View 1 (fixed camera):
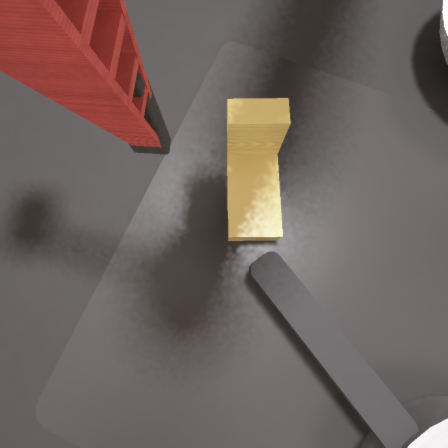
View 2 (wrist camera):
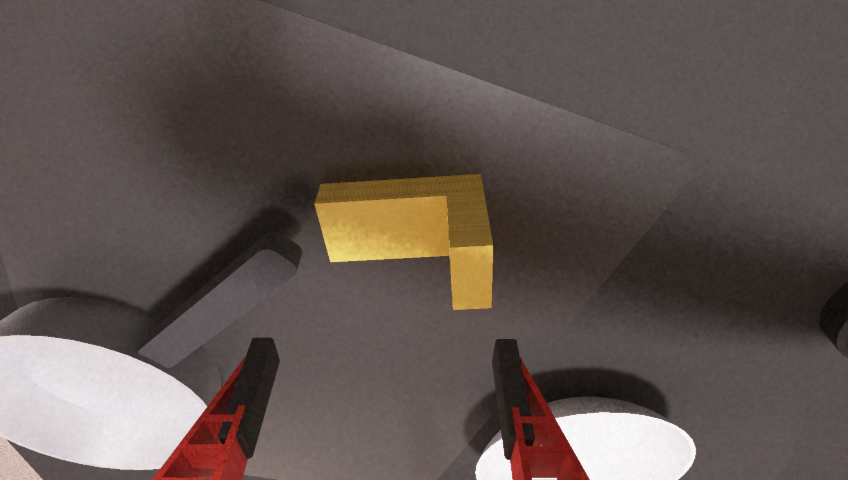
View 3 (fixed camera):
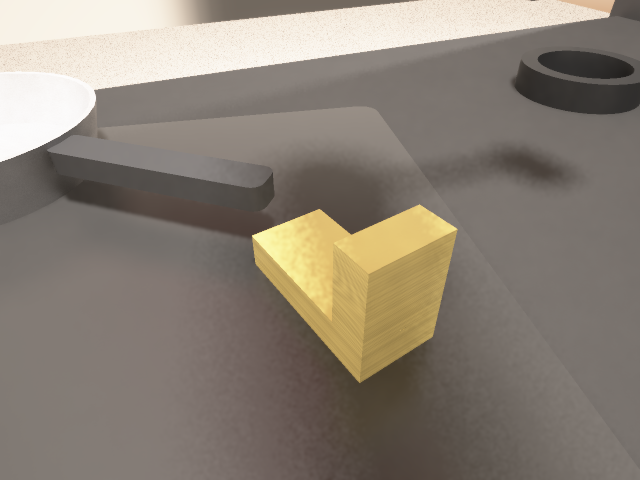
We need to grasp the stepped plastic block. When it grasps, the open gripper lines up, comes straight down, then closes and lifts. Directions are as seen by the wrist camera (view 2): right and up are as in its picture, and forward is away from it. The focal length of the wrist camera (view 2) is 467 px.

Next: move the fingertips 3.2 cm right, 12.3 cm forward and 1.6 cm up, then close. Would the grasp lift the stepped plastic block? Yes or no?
No

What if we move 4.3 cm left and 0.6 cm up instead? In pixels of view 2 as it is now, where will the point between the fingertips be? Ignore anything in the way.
(233, 327)
